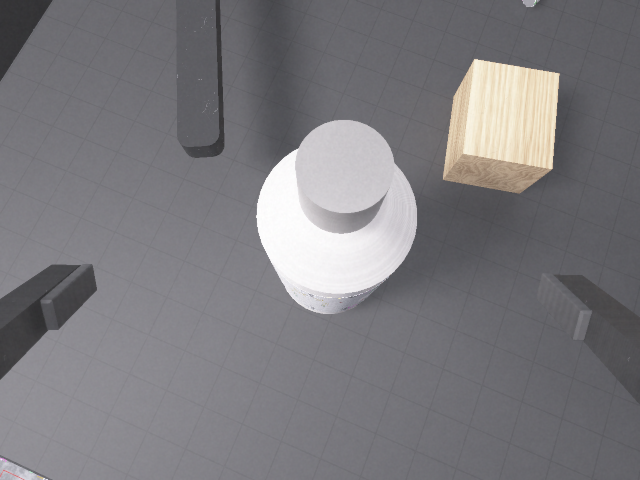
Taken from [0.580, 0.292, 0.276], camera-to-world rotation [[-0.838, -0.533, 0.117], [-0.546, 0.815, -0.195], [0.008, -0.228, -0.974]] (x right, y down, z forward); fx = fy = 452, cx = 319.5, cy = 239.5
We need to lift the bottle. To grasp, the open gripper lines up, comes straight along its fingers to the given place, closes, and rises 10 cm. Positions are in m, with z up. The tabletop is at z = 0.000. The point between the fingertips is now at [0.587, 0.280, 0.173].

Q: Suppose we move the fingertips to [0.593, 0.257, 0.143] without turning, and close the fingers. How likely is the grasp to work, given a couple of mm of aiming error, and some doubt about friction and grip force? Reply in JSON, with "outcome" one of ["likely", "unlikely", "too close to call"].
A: {"outcome": "unlikely"}

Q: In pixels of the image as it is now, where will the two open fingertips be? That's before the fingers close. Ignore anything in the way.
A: [174, 219] and [509, 226]

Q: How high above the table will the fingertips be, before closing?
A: 0.143 m
